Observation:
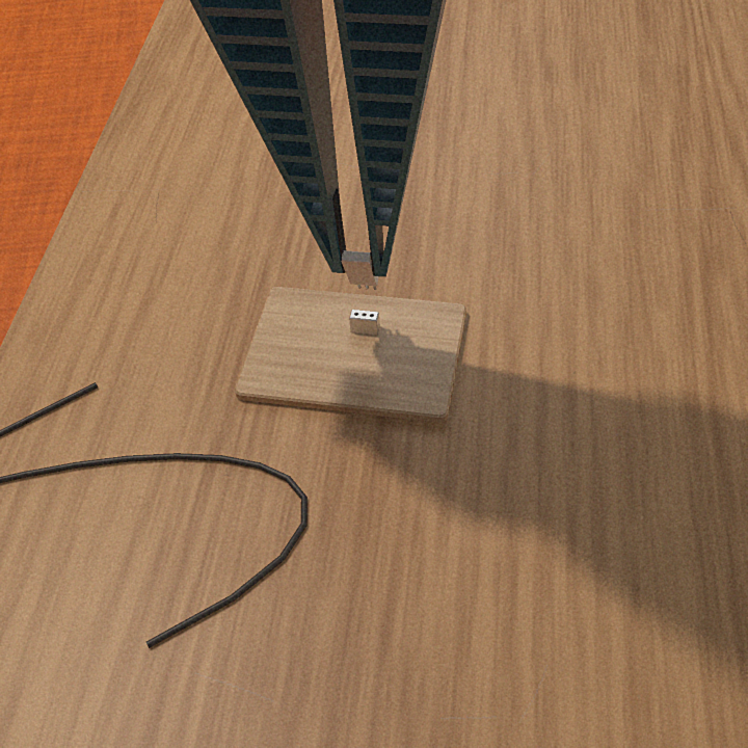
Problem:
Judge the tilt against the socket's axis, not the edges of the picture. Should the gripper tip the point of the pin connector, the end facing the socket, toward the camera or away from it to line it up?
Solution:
Toward the camera

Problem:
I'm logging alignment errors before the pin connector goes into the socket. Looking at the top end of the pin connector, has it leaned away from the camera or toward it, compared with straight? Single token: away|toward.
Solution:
toward

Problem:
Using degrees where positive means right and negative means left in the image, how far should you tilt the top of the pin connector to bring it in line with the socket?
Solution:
6°

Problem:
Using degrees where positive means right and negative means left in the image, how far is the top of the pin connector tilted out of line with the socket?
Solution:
-6°

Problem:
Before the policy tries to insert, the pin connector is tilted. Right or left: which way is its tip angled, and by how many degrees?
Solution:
Right, 6 degrees

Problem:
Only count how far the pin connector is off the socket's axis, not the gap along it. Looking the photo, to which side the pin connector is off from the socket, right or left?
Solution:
Right

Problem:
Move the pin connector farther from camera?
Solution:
No

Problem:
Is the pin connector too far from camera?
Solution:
Yes
